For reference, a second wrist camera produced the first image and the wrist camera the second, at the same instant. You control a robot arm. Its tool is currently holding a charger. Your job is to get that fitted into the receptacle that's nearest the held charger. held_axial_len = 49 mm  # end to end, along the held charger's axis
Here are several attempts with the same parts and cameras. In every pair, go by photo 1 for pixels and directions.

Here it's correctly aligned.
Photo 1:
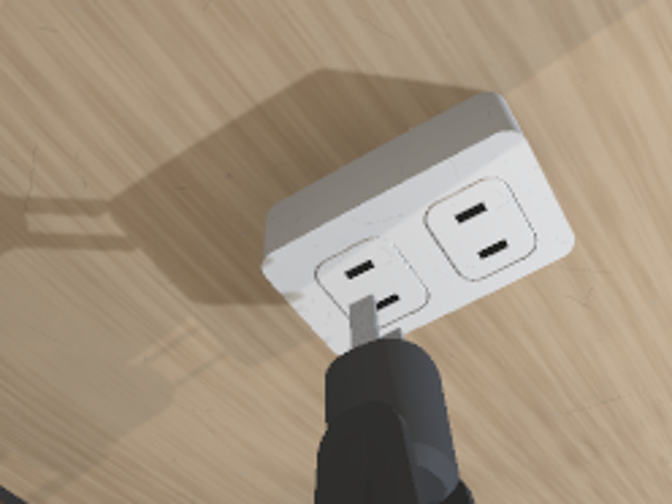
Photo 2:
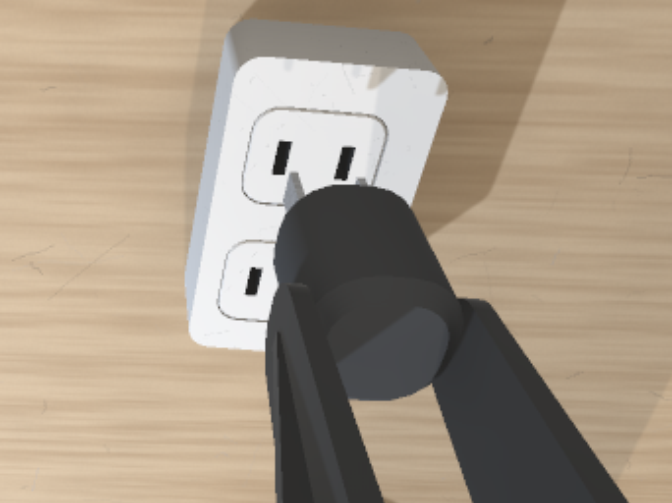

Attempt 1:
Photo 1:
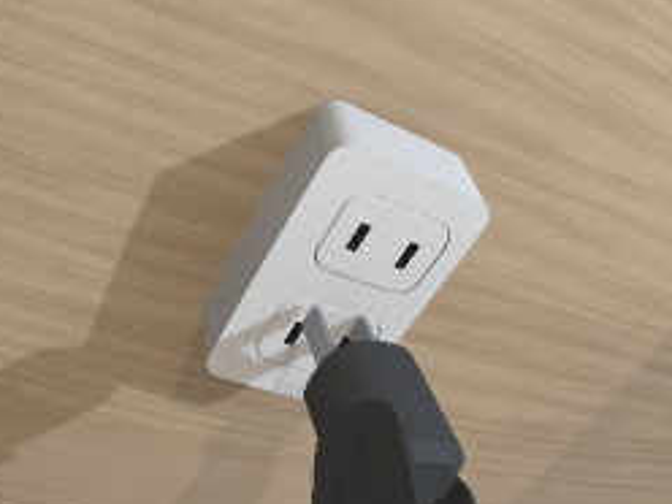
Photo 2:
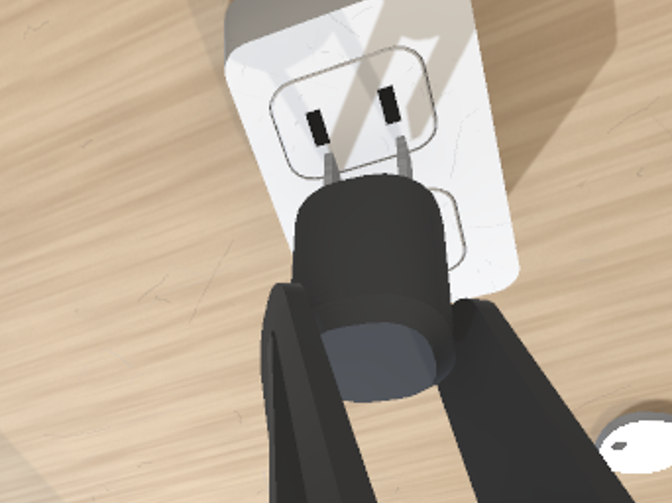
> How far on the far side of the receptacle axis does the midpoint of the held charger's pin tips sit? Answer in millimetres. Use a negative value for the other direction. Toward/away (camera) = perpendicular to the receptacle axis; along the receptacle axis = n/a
-7.0

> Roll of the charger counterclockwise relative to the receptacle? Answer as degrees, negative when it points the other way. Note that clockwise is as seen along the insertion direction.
0

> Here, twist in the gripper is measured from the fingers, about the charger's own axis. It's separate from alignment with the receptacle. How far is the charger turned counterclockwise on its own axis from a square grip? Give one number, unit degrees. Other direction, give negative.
+29
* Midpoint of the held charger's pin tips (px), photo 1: (333,319)
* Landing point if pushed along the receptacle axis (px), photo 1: (332,316)

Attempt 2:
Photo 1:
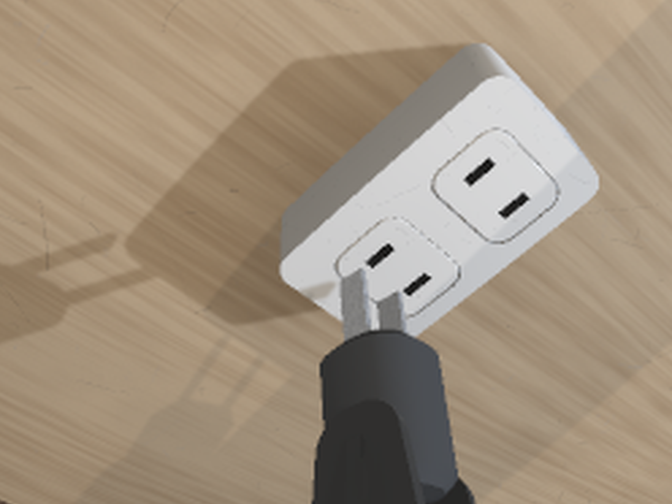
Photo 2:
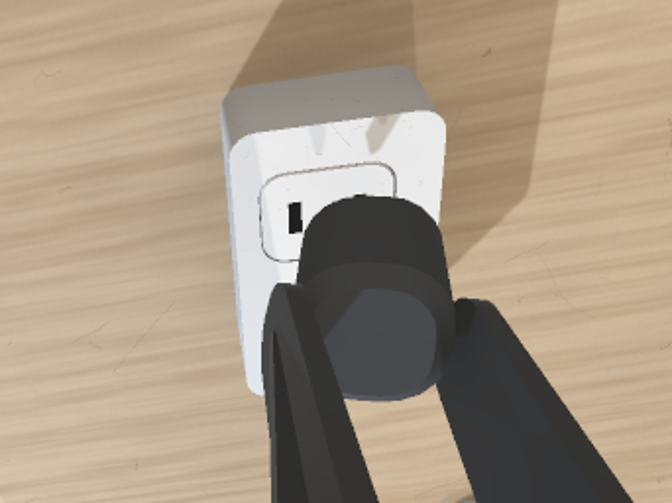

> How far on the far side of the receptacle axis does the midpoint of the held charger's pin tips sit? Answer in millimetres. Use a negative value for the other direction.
-3.2

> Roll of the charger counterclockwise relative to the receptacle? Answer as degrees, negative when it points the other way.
-3

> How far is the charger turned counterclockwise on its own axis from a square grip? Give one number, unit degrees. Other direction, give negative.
+10
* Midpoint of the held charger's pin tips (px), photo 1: (371,285)
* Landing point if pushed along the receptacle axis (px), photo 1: (368,264)

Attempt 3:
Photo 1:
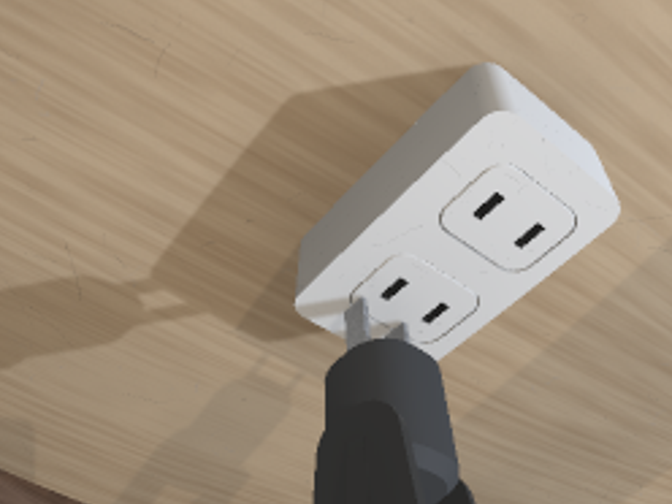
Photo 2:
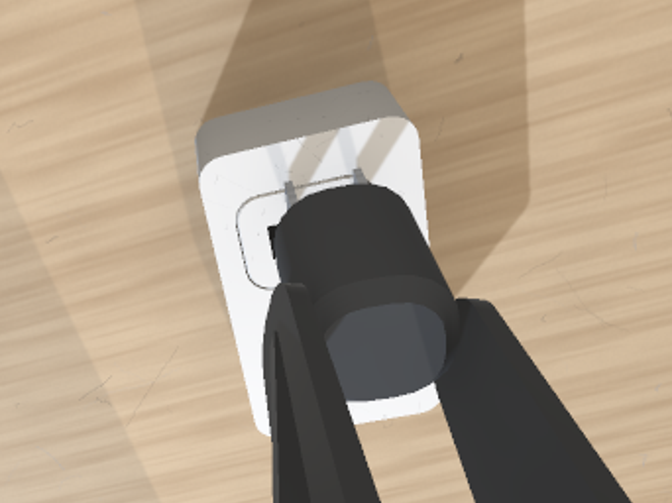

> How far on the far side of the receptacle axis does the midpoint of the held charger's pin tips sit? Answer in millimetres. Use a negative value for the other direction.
+4.2

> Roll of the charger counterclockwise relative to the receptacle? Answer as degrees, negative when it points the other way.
-3

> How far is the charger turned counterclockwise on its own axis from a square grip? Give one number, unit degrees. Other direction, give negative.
+18
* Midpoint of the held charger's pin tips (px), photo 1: (376,317)
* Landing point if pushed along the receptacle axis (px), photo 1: (376,316)

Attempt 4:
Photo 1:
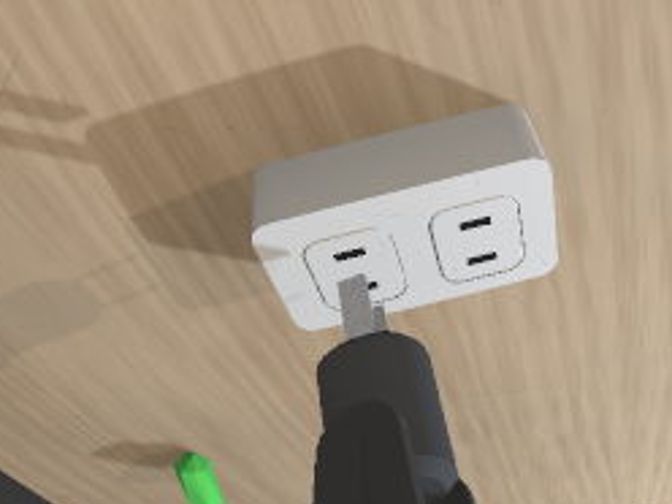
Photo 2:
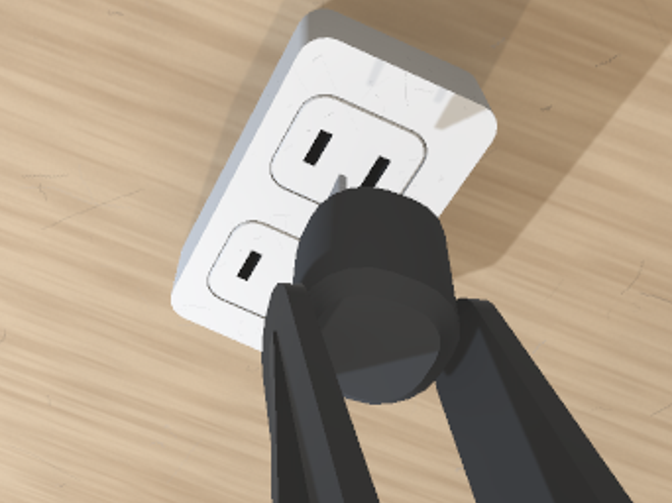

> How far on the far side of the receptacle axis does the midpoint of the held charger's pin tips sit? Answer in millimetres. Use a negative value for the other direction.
-4.8

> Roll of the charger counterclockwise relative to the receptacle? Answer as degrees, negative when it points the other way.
+6

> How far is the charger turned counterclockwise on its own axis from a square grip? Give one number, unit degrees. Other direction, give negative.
-10
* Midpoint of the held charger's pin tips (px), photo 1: (361,294)
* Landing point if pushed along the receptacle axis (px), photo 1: (356,257)

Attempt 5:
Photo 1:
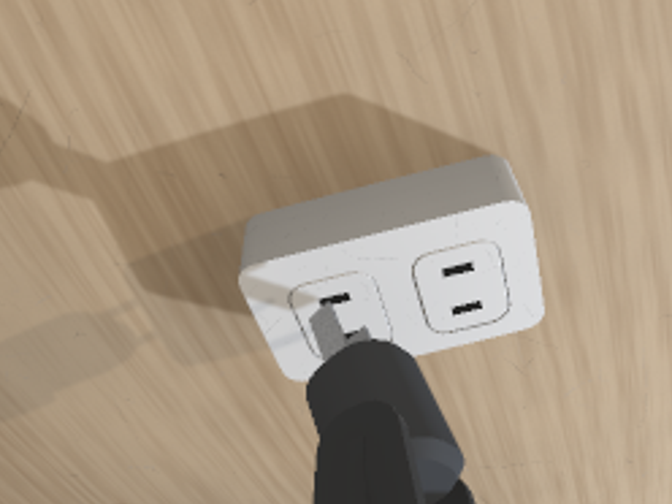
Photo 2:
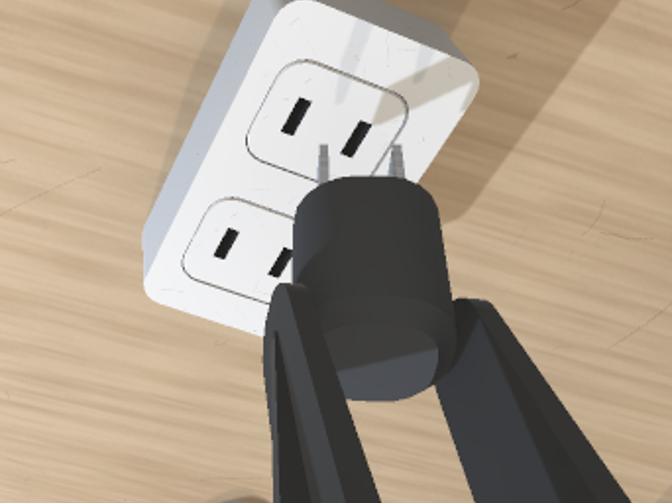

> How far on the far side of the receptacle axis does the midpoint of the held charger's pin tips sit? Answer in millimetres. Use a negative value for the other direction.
-5.3

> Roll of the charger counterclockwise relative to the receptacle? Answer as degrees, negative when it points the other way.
+26

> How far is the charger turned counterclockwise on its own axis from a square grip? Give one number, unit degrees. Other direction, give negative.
+11
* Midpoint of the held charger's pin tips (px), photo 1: (338,322)
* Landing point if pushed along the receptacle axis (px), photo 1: (337,302)
